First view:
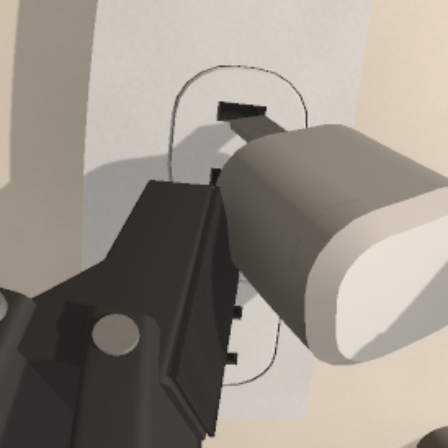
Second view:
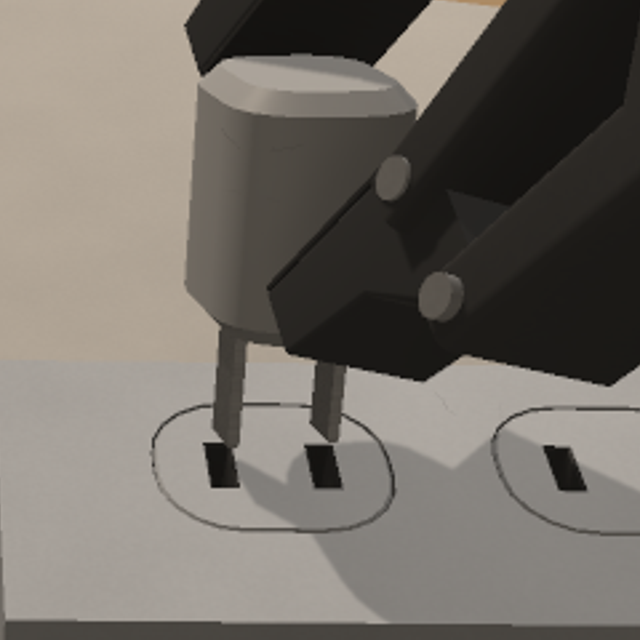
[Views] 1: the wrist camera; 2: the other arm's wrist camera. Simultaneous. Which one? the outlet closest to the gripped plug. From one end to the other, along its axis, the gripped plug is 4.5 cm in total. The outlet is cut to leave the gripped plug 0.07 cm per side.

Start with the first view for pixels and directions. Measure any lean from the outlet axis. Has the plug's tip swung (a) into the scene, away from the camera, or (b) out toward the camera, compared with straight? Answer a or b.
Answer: b

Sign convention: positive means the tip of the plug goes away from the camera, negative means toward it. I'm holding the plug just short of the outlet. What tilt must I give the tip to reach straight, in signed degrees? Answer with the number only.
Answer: 6

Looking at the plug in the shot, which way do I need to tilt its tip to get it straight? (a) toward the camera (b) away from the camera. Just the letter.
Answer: b

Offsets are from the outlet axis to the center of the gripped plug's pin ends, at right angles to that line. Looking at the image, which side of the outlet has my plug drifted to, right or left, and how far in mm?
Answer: Right, 1.4 mm

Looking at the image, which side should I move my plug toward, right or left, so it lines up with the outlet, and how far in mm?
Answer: Left, 1.4 mm

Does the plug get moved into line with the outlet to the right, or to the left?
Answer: left

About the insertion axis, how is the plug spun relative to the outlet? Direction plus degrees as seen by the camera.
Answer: CCW 8°

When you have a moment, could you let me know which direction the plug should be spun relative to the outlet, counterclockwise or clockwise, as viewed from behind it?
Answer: Clockwise

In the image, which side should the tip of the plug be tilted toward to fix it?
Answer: Right

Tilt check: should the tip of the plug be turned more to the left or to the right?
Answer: right
